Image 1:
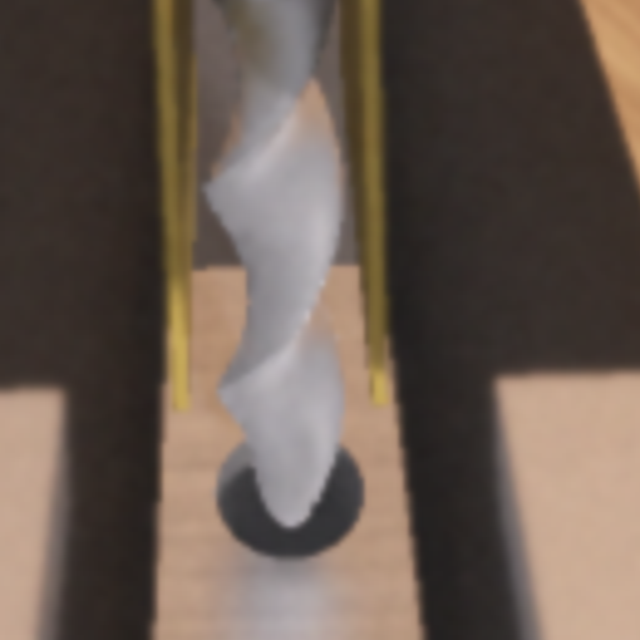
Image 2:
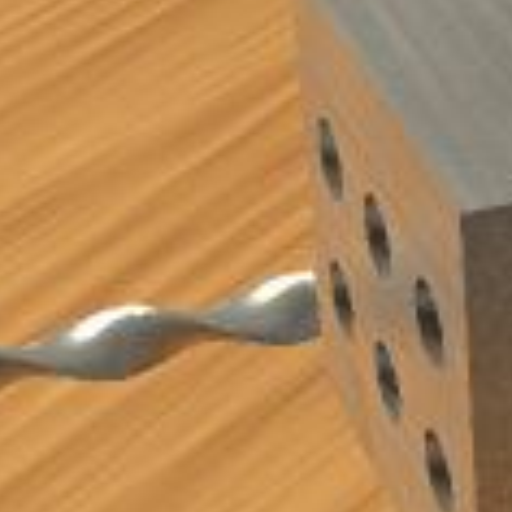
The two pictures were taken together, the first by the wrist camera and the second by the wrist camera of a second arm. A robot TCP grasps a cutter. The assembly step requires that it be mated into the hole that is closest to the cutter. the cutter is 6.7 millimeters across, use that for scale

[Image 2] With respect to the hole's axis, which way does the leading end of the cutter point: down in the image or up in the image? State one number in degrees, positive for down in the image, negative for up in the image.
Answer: 0.3
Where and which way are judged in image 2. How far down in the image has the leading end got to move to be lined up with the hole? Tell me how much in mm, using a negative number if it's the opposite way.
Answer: 0.3
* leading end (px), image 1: [283, 471]
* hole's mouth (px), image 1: [289, 491]
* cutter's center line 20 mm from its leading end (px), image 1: [275, 243]
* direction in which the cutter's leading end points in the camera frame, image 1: [0.04, 0.76, 0.65]
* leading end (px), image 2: [315, 305]
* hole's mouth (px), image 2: [342, 302]
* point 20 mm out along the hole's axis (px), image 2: [135, 344]
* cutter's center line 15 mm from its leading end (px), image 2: [159, 336]
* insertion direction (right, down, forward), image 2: [0.93, -0.22, 0.30]
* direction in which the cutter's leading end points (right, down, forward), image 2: [0.93, -0.21, 0.31]
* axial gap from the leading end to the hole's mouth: 2.7 mm
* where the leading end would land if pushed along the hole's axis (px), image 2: [342, 299]
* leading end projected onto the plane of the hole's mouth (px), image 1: [284, 500]
